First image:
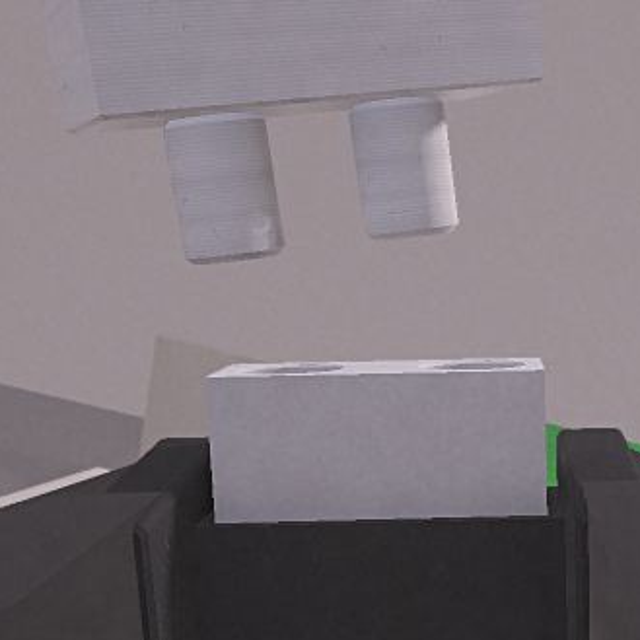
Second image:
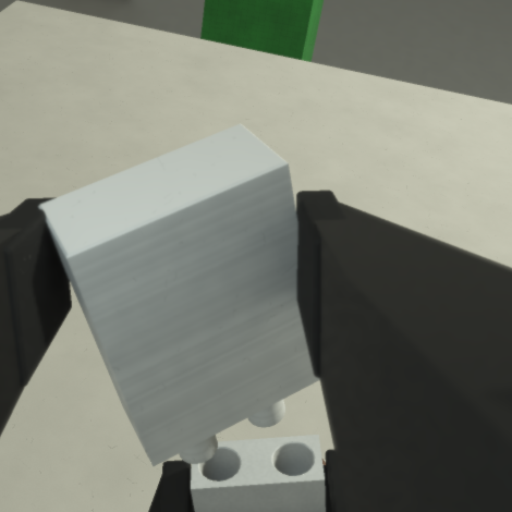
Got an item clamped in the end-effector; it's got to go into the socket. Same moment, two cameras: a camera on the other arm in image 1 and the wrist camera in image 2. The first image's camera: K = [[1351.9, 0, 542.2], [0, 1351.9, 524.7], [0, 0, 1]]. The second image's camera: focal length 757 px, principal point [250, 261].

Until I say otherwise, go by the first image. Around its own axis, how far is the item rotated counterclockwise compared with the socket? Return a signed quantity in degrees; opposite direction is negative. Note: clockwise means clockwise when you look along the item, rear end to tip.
25

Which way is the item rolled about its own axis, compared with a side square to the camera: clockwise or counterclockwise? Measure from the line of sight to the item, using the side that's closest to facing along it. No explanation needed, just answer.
Counterclockwise

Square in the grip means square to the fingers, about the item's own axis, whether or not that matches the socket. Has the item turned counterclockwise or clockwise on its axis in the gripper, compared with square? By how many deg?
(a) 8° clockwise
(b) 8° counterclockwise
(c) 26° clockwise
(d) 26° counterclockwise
d

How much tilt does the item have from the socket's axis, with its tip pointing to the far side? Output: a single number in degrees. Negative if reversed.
2

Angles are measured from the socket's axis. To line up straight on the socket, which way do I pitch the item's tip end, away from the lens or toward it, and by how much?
Toward the lens, 2°
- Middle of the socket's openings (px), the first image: [381, 367]
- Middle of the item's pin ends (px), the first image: [327, 247]
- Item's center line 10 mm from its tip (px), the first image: [309, 130]
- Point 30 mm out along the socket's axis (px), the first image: [366, 16]
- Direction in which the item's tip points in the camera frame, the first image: [0.11, 0.96, 0.26]
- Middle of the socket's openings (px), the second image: [256, 461]
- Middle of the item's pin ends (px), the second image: [233, 430]
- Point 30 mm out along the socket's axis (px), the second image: [246, 363]
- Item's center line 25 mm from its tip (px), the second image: [209, 350]
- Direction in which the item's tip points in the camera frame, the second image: [0.17, 0.76, 0.62]
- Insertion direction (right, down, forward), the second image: [0.07, 0.81, 0.59]
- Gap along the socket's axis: 10.7 mm
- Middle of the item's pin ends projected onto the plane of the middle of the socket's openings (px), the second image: [237, 463]
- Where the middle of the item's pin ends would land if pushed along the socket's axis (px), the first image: [333, 368]
